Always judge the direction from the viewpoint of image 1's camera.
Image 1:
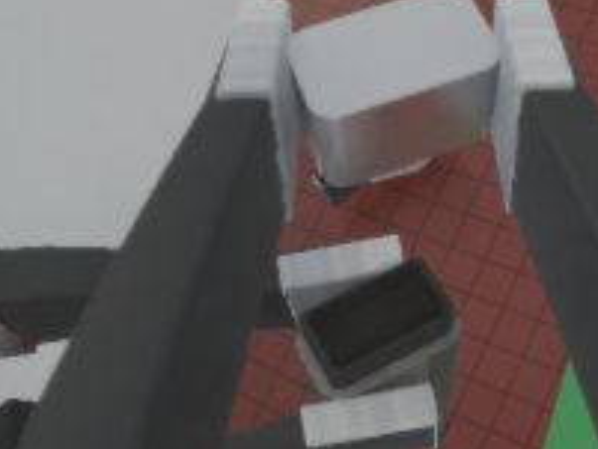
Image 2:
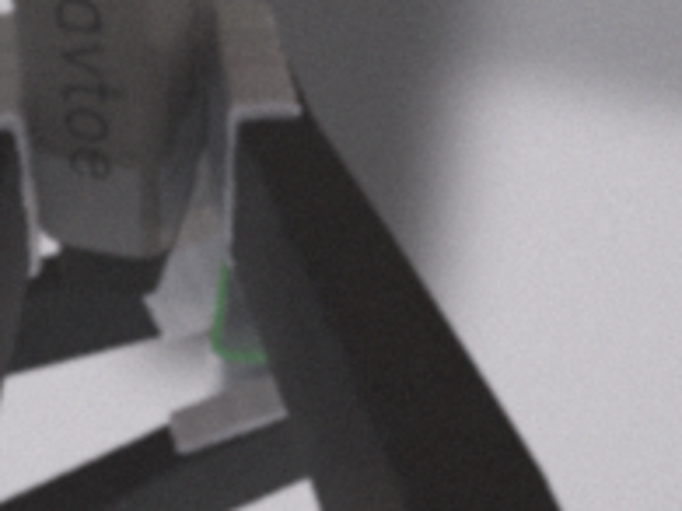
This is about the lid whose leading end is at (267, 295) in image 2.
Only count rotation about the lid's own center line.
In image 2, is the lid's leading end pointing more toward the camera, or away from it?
toward
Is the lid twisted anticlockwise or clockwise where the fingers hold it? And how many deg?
20 deg anticlockwise
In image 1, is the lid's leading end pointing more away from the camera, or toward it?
away
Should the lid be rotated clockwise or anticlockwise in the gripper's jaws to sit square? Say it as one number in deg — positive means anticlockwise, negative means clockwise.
-20
